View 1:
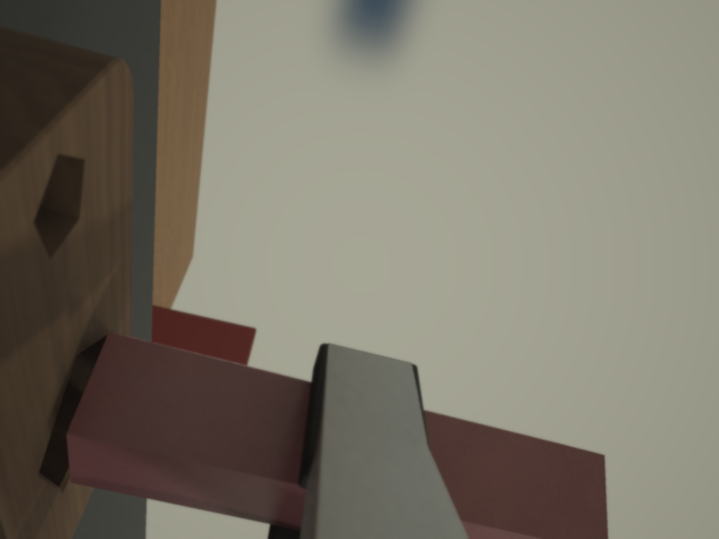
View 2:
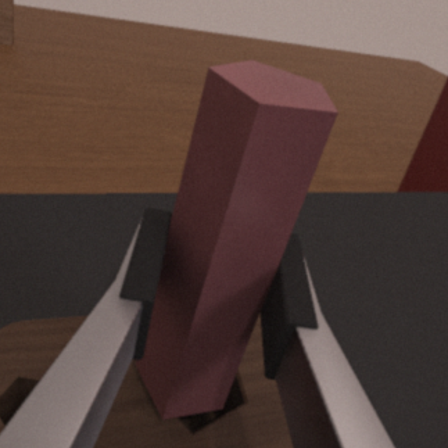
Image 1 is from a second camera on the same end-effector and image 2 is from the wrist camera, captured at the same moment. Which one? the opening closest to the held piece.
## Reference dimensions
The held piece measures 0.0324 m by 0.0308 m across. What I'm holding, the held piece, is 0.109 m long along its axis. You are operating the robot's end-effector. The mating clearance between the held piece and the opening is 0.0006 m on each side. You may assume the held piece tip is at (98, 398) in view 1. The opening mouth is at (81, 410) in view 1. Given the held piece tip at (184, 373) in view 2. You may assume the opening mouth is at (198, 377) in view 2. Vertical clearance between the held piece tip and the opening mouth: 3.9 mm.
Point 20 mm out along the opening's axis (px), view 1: (174, 429)
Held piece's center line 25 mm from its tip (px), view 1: (217, 426)
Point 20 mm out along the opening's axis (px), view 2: (209, 338)
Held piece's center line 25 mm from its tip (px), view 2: (200, 322)
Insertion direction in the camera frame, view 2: [-0.21, 0.89, 0.40]
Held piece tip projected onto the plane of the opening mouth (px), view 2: (182, 380)
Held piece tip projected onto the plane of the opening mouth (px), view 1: (79, 395)
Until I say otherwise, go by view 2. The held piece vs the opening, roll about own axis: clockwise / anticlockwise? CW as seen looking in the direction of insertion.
Clockwise
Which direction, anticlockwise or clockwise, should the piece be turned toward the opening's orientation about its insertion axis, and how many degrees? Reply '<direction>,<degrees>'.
anticlockwise,16
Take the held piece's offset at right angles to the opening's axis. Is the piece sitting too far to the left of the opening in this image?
Yes
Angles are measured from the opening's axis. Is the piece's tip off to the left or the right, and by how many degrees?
The left, 2°
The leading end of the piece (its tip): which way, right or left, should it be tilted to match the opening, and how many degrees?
Right, 2°
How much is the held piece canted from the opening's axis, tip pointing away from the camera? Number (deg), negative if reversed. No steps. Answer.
0
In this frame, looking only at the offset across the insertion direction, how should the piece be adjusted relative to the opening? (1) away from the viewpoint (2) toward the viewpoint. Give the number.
1
